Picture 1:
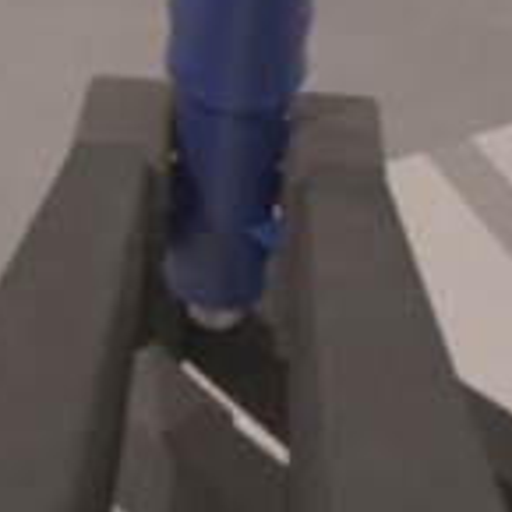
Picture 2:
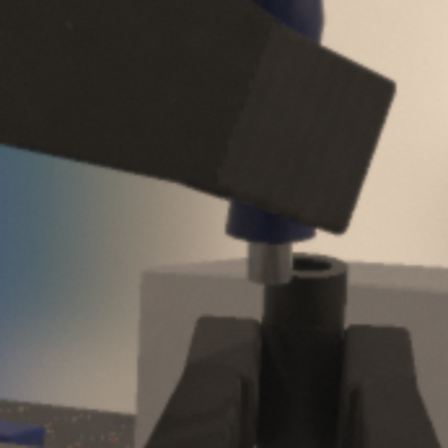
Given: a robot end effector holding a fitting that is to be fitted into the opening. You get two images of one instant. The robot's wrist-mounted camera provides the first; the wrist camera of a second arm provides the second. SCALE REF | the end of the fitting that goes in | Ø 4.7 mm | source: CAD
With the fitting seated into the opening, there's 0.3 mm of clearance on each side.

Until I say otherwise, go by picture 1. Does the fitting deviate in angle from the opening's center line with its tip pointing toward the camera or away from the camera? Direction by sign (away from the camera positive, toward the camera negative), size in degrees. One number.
0

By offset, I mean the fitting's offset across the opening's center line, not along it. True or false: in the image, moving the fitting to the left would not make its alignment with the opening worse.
True

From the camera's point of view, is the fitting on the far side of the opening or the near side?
The near side

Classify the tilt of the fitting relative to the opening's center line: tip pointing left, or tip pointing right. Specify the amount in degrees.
1° right
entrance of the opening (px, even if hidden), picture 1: [147, 222]
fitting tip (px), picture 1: [216, 308]
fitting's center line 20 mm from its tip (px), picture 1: [228, 151]
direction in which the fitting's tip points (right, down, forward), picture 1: [-0.05, 0.76, 0.65]
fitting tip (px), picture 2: [269, 279]
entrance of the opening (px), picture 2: [306, 264]
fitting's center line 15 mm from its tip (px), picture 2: [273, 140]
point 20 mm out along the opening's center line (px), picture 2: [316, 92]
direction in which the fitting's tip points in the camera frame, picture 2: [-0.04, 0.97, 0.25]
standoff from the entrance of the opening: 2.0 mm
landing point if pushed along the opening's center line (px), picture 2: [268, 296]
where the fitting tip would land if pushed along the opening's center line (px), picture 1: [214, 322]

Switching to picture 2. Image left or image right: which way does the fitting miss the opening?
Image left
